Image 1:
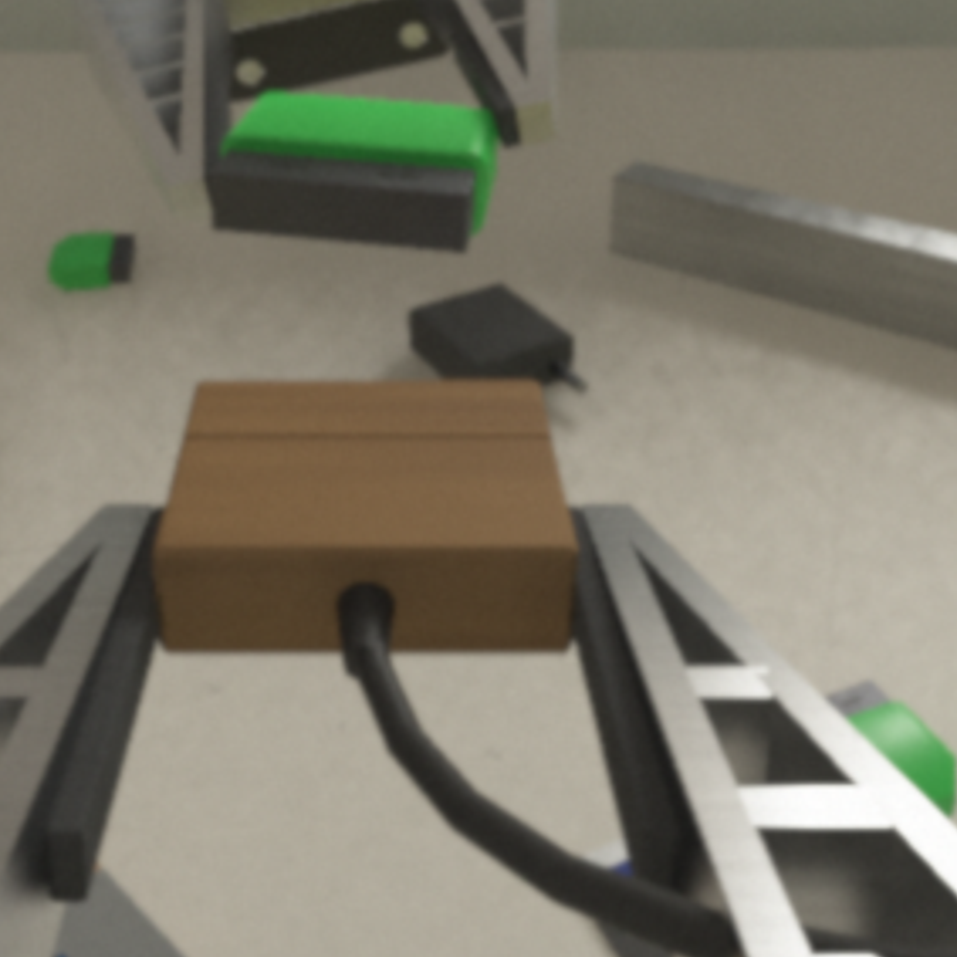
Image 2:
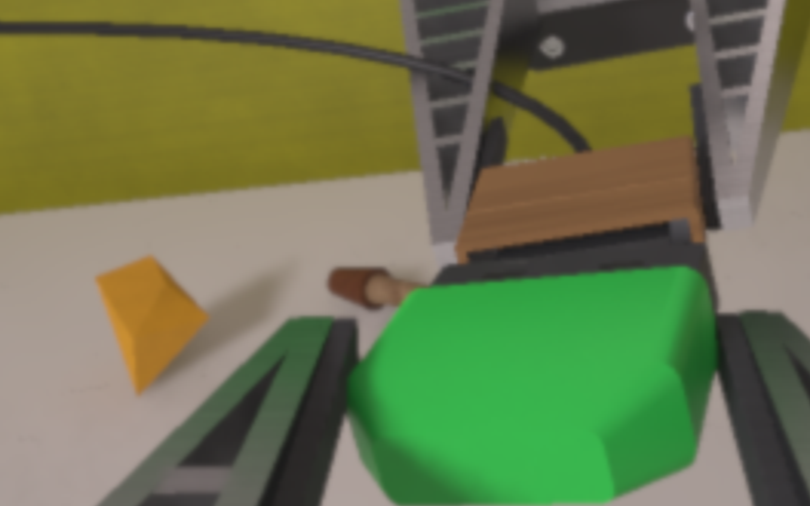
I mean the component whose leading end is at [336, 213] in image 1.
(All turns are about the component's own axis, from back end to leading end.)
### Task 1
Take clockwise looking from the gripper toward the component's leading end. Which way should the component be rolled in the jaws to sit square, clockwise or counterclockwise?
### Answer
clockwise

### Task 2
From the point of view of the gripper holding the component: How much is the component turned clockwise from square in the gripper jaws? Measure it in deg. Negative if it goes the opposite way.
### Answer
-13.1

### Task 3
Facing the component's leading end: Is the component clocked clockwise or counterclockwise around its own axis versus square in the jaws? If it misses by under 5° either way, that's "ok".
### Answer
clockwise

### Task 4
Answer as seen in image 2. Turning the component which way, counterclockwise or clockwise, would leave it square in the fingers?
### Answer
clockwise
